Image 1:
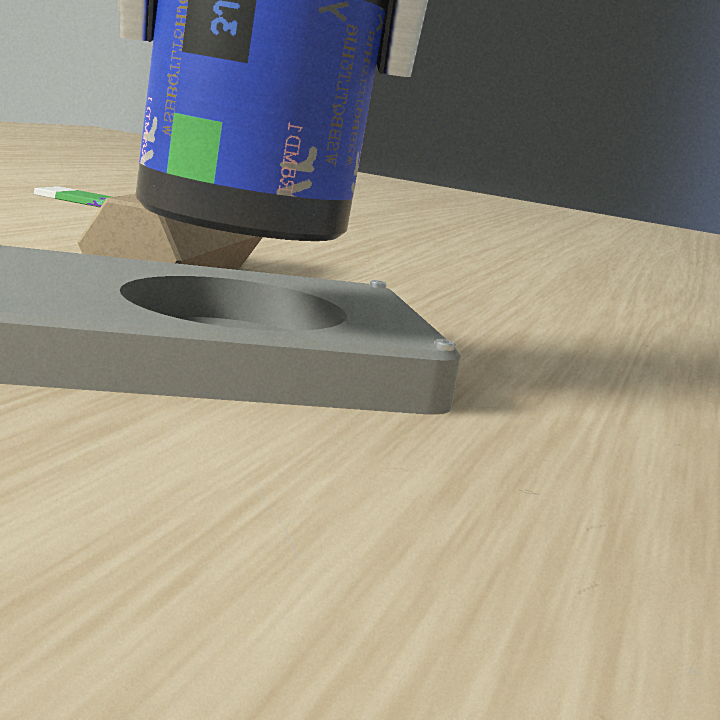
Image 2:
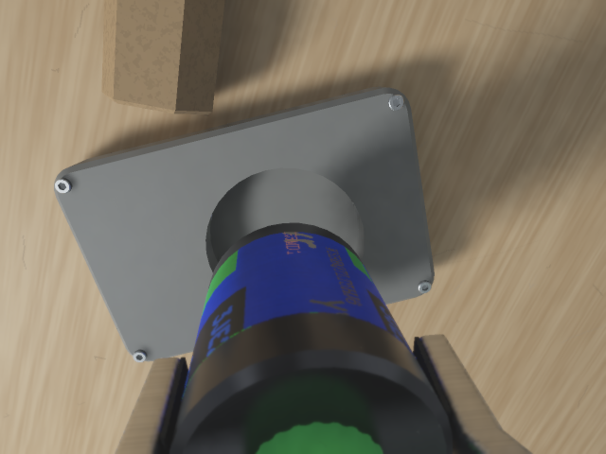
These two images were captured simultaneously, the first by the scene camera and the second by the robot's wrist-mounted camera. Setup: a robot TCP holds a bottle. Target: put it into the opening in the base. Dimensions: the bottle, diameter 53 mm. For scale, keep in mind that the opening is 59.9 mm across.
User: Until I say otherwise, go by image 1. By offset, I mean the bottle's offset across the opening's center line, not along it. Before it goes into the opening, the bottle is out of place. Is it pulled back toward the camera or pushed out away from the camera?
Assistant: Pulled back
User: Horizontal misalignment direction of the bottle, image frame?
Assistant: left
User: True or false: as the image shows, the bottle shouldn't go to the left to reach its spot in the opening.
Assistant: True
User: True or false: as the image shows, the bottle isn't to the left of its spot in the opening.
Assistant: False
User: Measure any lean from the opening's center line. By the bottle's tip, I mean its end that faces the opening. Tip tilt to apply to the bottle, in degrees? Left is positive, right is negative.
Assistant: -2°
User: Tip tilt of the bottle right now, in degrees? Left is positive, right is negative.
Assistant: +2°
